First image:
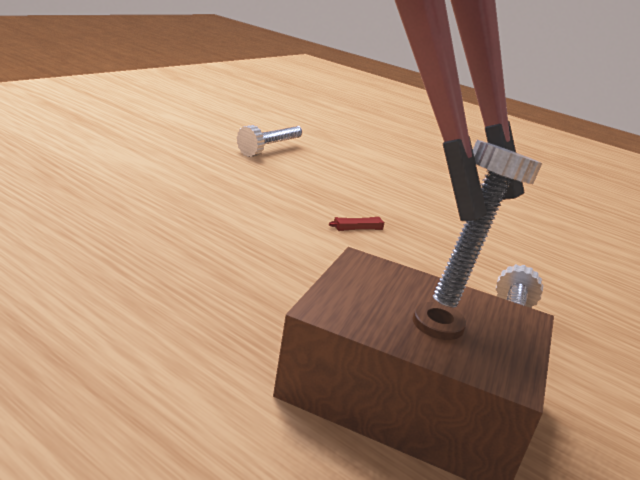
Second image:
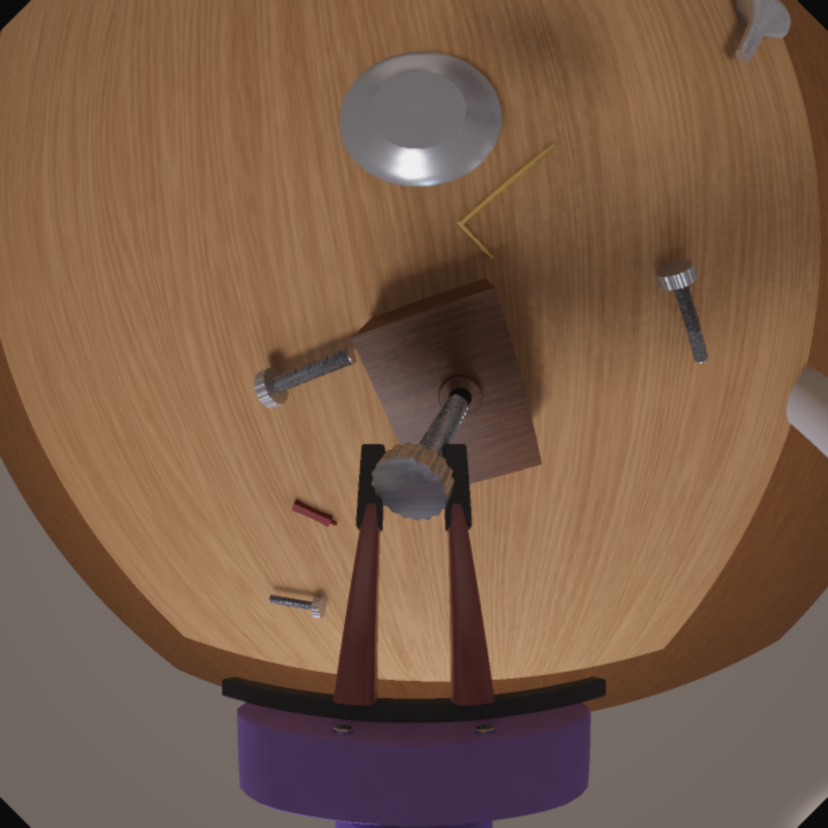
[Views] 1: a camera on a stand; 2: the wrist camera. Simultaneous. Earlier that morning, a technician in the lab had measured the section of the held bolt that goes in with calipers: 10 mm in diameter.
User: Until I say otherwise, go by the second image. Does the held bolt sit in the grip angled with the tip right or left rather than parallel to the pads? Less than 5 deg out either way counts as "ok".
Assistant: right

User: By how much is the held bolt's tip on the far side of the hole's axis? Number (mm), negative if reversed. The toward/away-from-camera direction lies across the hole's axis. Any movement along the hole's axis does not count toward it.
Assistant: 0.5

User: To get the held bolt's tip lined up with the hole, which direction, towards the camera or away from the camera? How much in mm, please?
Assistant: 0.5 mm towards
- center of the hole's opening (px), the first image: [440, 315]
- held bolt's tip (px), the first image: [444, 301]
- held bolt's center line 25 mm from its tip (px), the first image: [470, 241]
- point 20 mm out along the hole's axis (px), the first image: [454, 270]
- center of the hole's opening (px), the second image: [460, 398]
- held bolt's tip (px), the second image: [456, 404]
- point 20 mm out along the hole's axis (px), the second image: [461, 419]
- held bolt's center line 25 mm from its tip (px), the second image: [441, 432]
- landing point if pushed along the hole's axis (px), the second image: [456, 399]
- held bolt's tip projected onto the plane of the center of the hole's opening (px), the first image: [441, 313]

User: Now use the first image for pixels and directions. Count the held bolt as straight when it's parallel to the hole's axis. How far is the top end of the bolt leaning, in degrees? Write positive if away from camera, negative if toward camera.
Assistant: +13°

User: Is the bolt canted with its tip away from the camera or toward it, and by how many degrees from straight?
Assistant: Tip toward the camera, 13°

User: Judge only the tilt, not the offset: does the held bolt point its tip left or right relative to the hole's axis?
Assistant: left

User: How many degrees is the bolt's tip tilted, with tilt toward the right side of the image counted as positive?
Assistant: -6°
